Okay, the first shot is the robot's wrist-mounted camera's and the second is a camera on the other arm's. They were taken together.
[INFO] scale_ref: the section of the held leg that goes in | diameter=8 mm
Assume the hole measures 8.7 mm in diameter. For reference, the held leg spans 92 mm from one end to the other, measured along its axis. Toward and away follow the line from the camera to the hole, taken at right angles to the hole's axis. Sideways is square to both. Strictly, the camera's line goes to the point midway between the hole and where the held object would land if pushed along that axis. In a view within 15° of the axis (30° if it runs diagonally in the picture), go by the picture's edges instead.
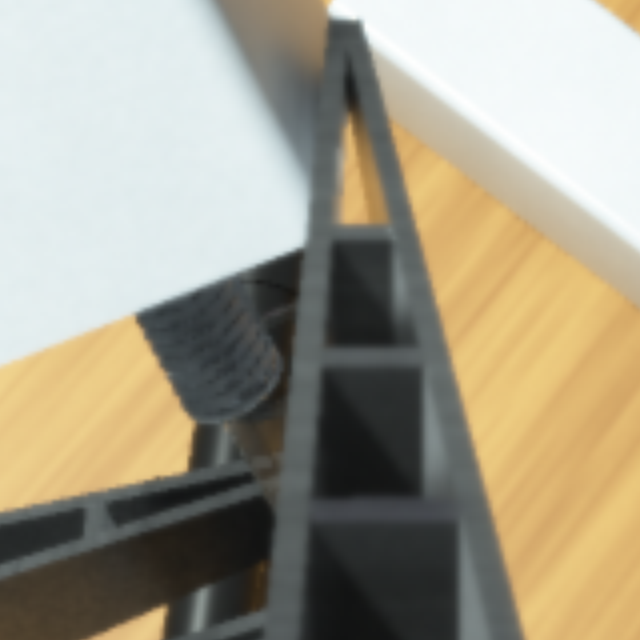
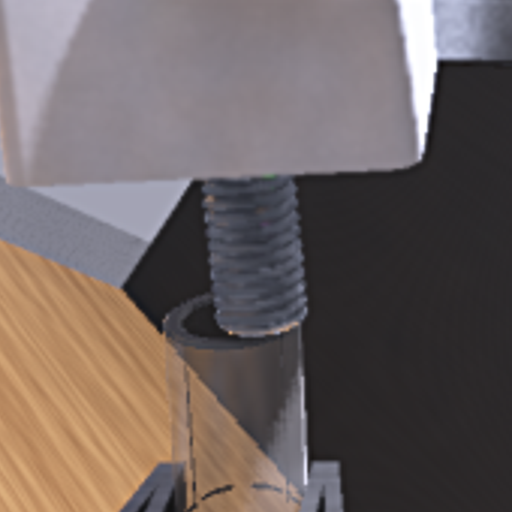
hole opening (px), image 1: (281, 355)
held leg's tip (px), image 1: (234, 387)
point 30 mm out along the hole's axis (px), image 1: (104, 36)
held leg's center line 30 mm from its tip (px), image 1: (57, 51)
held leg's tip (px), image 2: (262, 318)
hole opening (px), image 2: (231, 316)
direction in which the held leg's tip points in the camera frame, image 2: [0.05, 0.95, 0.30]
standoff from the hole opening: 1.3 mm
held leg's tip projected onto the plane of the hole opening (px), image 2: (262, 331)
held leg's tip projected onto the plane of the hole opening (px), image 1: (241, 400)

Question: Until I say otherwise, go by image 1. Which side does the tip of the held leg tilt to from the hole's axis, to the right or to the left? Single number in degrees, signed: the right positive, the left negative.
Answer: -1.4

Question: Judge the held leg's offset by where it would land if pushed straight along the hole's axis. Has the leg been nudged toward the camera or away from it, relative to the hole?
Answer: Toward it

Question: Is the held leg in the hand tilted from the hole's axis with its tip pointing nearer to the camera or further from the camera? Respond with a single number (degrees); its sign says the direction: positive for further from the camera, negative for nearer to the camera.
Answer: -2.5

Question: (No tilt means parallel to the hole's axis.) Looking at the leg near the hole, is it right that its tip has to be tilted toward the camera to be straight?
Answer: No

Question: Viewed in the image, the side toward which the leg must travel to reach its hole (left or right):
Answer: Right

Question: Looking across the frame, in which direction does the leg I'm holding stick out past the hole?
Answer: To the left.

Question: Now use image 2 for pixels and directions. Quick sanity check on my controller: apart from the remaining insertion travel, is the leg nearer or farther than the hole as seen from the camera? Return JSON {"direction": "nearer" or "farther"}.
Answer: {"direction": "nearer"}

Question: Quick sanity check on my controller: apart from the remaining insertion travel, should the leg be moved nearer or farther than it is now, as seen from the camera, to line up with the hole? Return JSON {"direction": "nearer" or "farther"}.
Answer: {"direction": "farther"}
